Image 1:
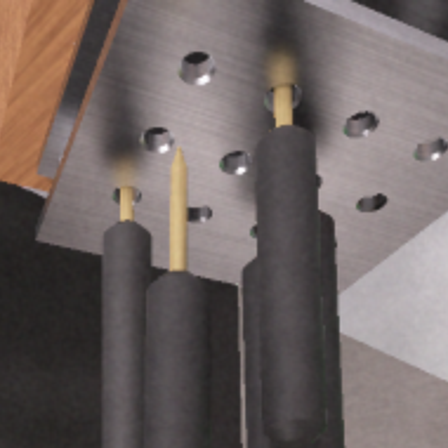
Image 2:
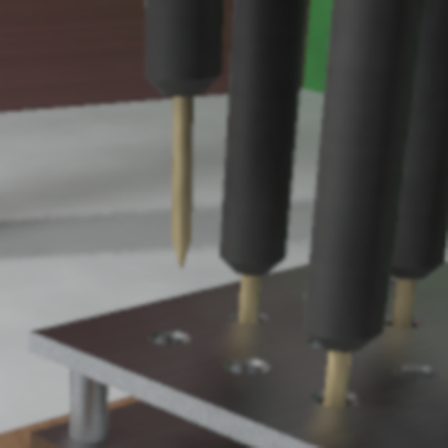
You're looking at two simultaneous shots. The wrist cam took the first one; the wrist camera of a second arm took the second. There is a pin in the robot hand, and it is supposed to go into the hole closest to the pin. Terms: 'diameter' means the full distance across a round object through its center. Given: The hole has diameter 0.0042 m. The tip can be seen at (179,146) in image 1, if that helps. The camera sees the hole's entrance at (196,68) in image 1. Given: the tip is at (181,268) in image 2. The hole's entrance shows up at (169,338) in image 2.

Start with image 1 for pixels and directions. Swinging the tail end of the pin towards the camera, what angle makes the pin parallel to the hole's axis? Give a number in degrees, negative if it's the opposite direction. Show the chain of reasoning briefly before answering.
If it were straight, the pin would be seen about 51° from end-on
It's seen about 49° from end-on
Its tail end leans 51 - 49 = 2° nearer to the camera, so its tip points further from the camera
Answer: -2
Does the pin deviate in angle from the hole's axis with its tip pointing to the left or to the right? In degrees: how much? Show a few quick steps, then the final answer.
Tip at (179,146)
30 mm back along its center line: (177,355)
If it were straight, that would be at (182,358)
The difference has a component of 4.4 px to the left
At about 7.74 px/mm, that's 4.4 / 7.74 = 0.6 mm
Its tail end leans asin(0.6 / 30) = 1° that way, so its tip points to the right
Answer: right, 1 degree
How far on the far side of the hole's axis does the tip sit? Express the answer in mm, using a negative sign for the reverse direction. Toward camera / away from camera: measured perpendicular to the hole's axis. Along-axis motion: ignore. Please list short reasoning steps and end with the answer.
Image 1: tip at (179,146), hole at (196,68)
Image 2: tip at (181,268), hole at (169,338)
Let g be the gap along the axis, d the offset away from image 1's camera, and s the offset to the right in image 1
s ≈ -2.5 mm
In image 1 it looks 8.3 mm out along the axis: 0.72 g + 0.69 d + 0.01 s = 8.3
In image 2 it looks 8.1 mm out along the axis: 0.95 g - 0.11 d + 0.29 s = 8.1
Solving: g = 9.5 mm, d = 2.1 mm
Answer: 2.1
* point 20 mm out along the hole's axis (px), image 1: (199,207)
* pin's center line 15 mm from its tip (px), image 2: (182,136)
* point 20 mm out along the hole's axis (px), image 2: (176,171)
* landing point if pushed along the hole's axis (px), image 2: (178,346)
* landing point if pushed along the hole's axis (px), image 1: (178,83)
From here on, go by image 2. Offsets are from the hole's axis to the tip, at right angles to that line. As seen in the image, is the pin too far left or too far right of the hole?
Too far right
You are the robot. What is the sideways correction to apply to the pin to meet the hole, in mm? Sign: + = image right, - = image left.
-1.1 mm
